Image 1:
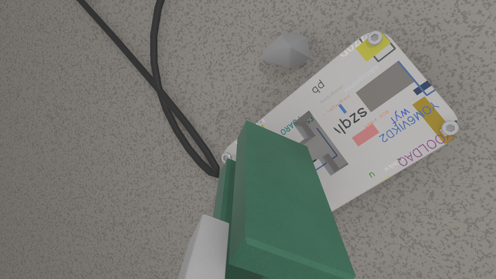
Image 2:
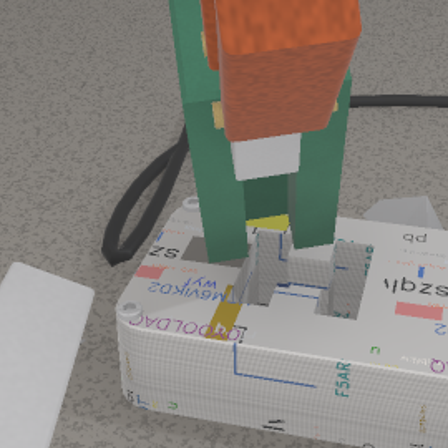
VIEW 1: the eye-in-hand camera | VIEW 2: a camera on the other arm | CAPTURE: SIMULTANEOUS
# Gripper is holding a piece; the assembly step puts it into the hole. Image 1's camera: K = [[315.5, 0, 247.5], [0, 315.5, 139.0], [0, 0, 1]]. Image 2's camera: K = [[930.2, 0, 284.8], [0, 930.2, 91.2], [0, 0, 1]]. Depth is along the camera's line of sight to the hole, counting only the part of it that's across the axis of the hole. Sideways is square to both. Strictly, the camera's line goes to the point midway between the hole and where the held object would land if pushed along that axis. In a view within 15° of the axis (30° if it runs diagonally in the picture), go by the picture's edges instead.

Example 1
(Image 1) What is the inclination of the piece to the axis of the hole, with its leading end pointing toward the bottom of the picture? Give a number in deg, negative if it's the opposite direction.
-28.8

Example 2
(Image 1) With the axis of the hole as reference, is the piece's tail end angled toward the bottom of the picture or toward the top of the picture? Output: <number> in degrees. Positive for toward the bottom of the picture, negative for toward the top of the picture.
+28.8

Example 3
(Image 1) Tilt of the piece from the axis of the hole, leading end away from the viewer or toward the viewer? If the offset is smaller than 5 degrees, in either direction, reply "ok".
Away

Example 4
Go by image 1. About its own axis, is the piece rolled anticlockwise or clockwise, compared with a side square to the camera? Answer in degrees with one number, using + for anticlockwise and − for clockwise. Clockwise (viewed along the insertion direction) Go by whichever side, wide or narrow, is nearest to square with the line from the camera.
-30.3

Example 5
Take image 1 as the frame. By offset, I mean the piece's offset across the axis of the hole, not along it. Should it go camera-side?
Yes.

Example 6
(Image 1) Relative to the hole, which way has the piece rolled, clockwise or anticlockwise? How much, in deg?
22.6 degrees anticlockwise

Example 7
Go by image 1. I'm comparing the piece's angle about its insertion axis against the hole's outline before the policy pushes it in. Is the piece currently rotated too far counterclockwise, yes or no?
Yes.
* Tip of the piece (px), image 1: [262, 159]
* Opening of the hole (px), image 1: [302, 155]
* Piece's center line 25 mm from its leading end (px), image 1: [264, 185]
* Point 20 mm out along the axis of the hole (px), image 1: [291, 160]
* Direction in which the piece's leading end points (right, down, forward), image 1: [0.00, -0.43, 0.90]
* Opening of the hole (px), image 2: [303, 271]
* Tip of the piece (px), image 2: [261, 199]
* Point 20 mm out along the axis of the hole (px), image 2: [305, 212]
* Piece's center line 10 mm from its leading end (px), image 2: [261, 183]
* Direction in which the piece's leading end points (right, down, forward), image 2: [0.00, 0.54, 0.84]
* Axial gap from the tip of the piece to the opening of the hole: 16.2 mm
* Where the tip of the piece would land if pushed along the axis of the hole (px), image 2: [261, 246]
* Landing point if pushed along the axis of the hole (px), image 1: [273, 155]

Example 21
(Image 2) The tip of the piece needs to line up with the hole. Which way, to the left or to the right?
Right

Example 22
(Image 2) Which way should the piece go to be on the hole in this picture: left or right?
right
